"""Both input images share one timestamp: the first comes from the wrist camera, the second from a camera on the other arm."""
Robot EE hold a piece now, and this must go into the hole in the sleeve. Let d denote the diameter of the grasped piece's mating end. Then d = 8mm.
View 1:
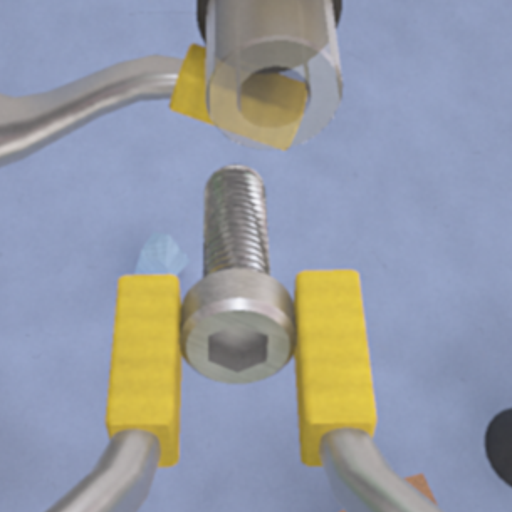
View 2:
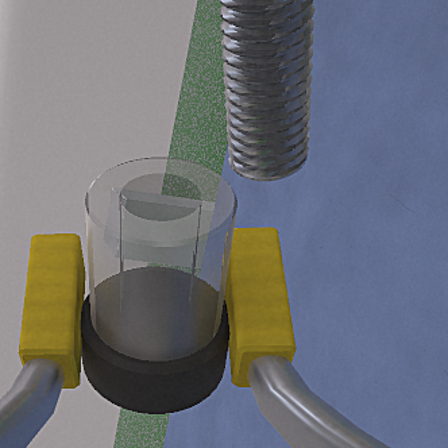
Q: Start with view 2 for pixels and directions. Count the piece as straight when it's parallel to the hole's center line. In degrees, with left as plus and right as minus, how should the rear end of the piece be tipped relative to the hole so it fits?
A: -9.0°
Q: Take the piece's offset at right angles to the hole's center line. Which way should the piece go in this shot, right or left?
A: It should go left.
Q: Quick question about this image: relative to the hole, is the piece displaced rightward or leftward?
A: It's displaced rightward.
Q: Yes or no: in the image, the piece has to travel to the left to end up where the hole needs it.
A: Yes
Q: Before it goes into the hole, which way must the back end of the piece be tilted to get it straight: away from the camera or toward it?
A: The back end must be tilted 4.3° away from the camera.
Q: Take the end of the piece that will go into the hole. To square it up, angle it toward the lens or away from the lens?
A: Toward the lens
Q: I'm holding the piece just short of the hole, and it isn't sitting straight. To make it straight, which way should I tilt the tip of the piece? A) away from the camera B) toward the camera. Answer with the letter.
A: B
